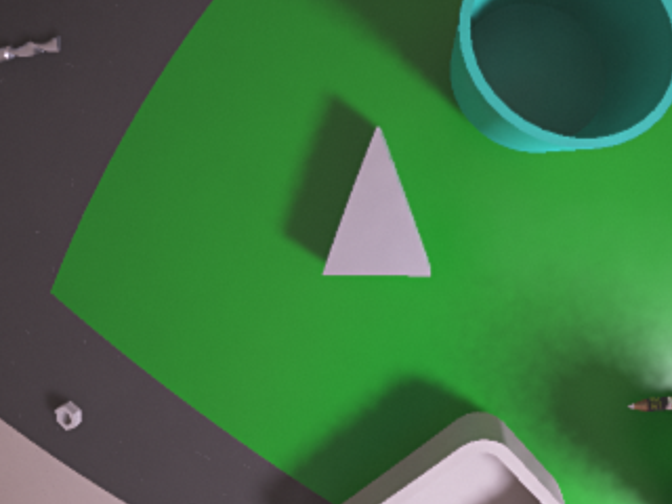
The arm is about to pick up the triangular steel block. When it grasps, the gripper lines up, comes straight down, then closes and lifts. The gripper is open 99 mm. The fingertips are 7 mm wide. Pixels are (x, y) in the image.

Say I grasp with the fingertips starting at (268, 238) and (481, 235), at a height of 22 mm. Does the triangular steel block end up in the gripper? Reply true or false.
false
